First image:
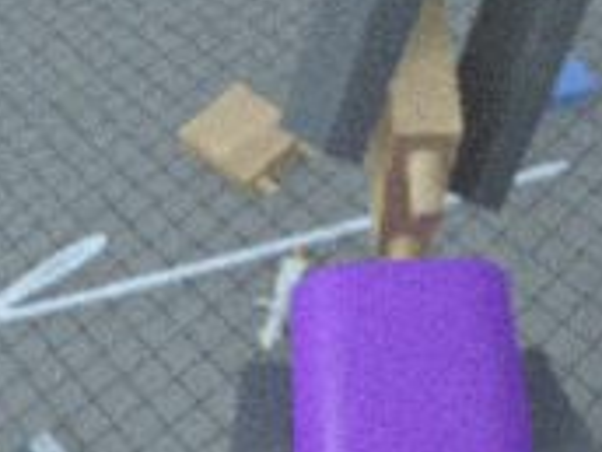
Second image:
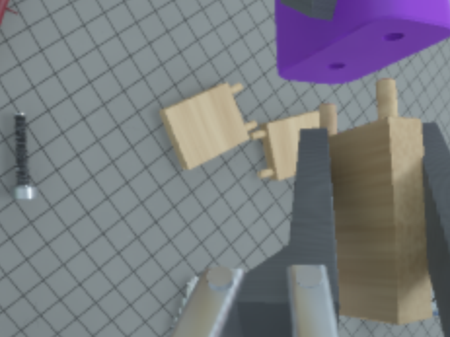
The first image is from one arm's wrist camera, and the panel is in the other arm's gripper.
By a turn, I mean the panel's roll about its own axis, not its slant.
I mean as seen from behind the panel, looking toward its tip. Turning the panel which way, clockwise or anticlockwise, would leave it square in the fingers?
Anticlockwise
